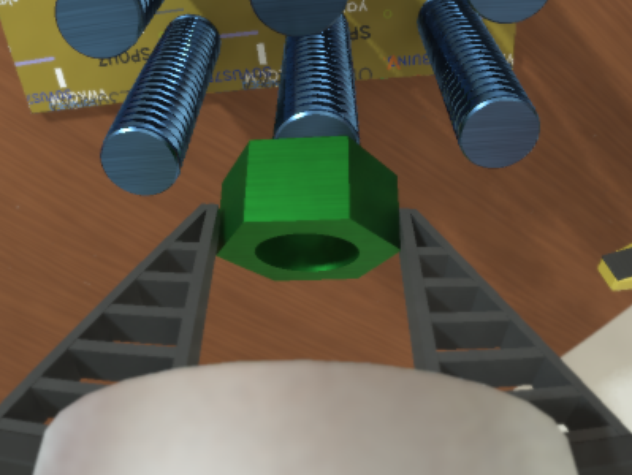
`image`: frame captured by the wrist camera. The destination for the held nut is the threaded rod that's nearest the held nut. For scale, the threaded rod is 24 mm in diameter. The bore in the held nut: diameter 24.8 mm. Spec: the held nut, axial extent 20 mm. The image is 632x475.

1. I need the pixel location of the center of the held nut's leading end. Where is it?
(308, 177)
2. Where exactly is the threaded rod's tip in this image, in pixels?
(316, 149)
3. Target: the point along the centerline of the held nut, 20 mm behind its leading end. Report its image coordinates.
(307, 252)
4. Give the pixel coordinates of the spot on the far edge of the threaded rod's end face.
(315, 182)
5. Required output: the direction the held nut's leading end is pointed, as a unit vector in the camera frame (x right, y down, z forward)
[-0.02, -0.87, 0.50]
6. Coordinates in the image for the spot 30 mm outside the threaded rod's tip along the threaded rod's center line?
(315, 224)
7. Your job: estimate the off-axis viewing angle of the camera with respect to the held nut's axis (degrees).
62°
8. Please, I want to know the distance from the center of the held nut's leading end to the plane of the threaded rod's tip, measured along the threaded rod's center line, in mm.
10.7 mm
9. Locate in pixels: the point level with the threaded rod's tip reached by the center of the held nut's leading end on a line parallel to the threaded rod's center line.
(308, 153)
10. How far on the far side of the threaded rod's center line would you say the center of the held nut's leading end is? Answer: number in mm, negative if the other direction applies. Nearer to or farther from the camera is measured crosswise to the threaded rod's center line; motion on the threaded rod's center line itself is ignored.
1.3
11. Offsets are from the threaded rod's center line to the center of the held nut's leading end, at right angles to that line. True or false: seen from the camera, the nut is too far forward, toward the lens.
False
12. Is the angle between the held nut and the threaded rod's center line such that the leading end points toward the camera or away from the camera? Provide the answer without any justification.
toward
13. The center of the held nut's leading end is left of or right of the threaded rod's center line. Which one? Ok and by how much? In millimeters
left, 1.9 mm
